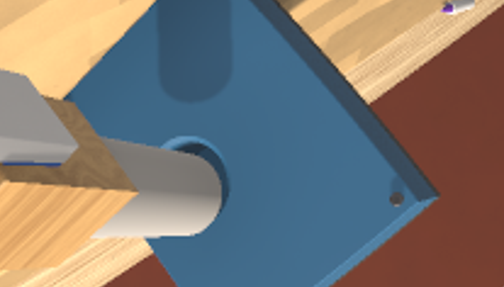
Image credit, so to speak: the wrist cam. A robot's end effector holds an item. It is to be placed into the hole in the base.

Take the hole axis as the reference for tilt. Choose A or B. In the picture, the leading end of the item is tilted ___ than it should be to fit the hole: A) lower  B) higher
A
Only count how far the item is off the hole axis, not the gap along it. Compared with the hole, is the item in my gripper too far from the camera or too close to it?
It's too close to the camera.
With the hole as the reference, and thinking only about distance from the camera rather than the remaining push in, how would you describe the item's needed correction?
Further from the camera
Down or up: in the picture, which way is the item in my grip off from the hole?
down
